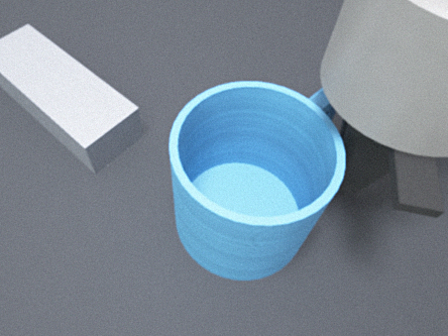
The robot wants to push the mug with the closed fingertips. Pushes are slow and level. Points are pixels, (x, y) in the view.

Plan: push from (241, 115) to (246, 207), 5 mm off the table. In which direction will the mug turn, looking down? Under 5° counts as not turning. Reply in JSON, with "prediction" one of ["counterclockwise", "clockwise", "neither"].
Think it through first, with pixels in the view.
In the view, it goes mostly down.
The center of mass is at (252, 184). Projected to the push's height, it's at (246, 206).
The push's line passes through the center of mass.
Pushing down, through the center of mass, slides it with almost no turn.
Answer: {"prediction": "neither"}
